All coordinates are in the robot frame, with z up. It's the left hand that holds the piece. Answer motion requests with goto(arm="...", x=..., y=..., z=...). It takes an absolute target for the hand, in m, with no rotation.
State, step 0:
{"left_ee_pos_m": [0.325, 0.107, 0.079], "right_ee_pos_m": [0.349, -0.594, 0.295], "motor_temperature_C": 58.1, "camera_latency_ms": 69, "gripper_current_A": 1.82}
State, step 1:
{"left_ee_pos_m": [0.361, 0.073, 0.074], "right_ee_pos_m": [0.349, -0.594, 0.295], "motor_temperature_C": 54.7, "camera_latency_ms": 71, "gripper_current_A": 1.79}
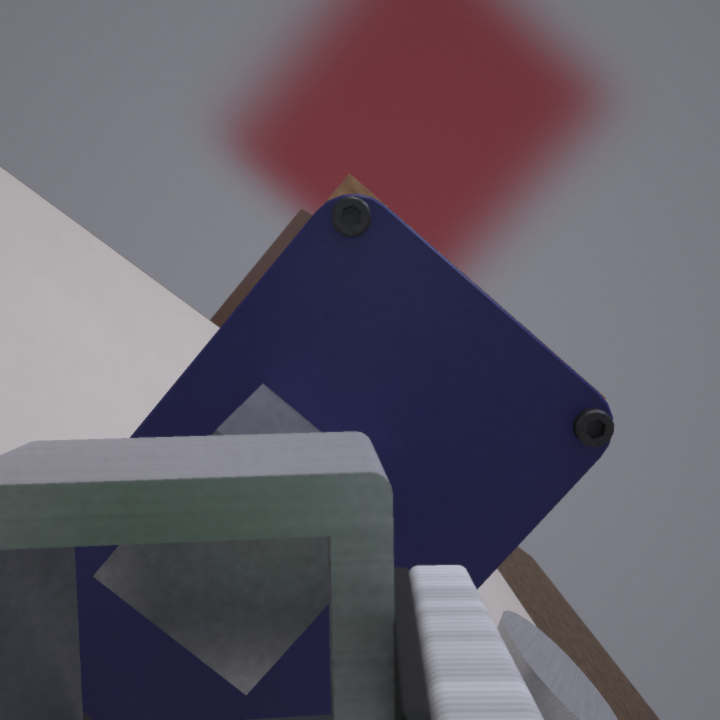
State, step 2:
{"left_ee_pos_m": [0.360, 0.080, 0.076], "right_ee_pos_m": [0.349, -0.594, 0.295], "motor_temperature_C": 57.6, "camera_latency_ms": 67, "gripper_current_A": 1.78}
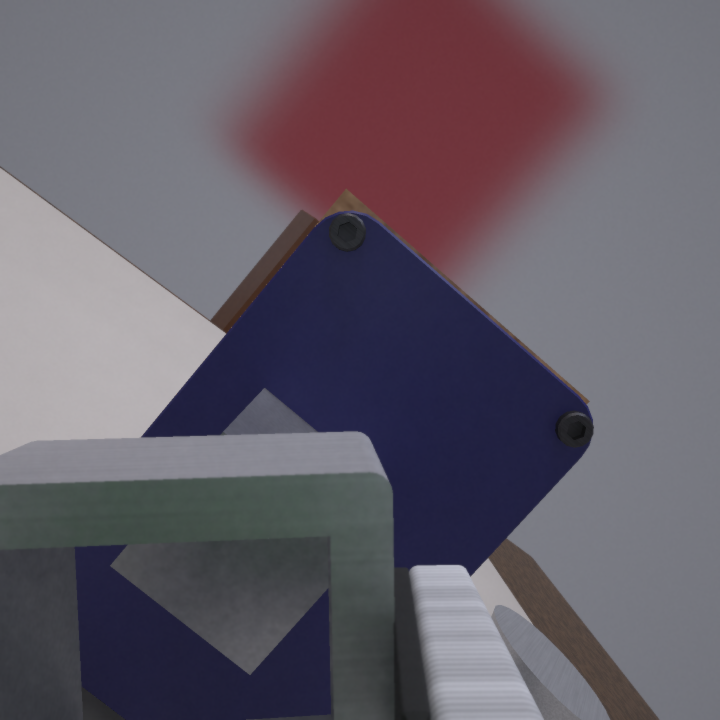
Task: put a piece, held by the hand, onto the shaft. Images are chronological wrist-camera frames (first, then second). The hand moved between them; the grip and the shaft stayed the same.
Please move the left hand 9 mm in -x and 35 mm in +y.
goto(arm="left", x=0.351, y=0.115, z=0.076)
